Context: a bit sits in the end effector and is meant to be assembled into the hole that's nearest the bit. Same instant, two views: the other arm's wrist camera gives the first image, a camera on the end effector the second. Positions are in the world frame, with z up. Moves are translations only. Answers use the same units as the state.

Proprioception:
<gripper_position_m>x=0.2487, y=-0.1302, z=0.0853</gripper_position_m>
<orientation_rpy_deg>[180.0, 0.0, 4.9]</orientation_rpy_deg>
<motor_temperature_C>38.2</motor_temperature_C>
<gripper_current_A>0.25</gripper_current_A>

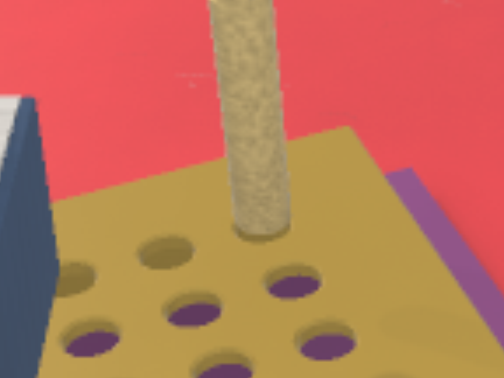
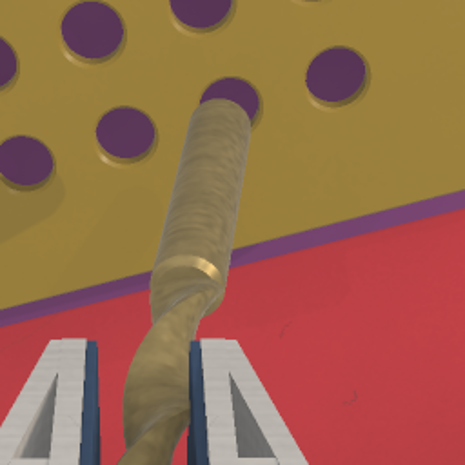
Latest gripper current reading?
0.25 A
